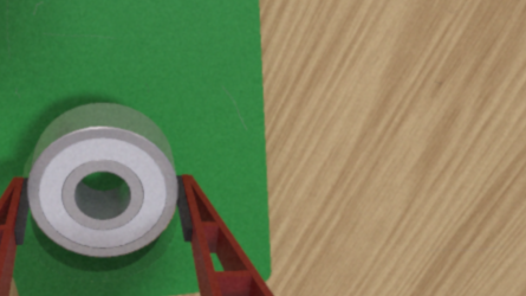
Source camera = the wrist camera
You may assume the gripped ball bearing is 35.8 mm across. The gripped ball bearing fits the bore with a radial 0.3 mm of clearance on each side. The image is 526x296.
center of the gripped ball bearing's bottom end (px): [103, 168]
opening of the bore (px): [97, 219]
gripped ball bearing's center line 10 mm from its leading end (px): [102, 187]
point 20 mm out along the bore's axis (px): [97, 264]
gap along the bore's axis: 1.9 mm
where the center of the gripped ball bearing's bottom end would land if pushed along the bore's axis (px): [103, 164]
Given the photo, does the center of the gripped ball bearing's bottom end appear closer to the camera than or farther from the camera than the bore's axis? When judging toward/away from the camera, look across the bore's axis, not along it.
closer
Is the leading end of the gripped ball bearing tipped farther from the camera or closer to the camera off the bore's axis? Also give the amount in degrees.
farther, 1 deg
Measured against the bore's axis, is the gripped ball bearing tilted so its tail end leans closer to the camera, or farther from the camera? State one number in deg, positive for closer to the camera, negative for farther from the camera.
+1
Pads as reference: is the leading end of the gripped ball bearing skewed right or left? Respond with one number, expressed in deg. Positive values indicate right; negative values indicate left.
+1
